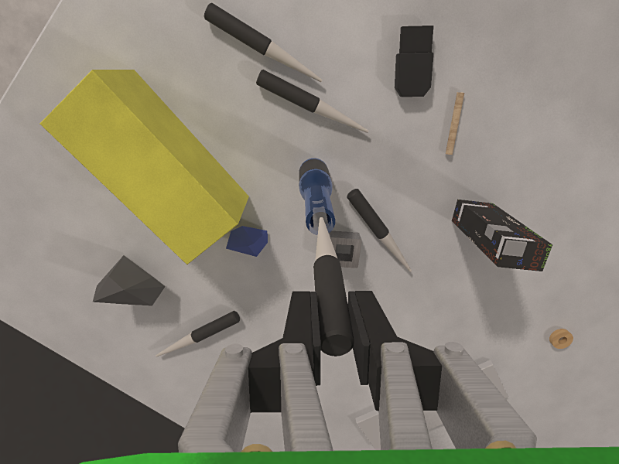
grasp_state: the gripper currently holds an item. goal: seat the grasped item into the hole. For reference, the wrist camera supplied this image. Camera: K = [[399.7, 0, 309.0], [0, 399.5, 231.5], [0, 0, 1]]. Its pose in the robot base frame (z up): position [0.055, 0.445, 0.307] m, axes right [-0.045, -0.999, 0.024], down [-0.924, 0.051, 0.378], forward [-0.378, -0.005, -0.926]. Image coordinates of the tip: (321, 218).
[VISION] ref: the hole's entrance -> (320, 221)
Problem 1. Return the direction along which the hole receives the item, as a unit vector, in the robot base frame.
[0.00, 0.00, -1.00]
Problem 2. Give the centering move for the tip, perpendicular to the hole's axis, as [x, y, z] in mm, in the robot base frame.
[-4.6, 0.2, 0.0]
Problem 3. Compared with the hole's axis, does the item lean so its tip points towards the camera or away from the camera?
Towards
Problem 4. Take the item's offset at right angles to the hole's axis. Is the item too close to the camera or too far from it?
Too close
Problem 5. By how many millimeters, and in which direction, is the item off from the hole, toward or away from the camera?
4.6 mm toward the camera
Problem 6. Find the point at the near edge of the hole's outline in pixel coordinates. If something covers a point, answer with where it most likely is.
(319, 211)
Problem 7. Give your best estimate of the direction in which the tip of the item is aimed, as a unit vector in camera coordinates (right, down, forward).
[-0.03, -0.48, 0.87]
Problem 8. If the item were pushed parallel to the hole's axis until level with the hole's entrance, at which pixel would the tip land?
(320, 213)
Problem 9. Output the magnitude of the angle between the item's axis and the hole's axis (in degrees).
7°
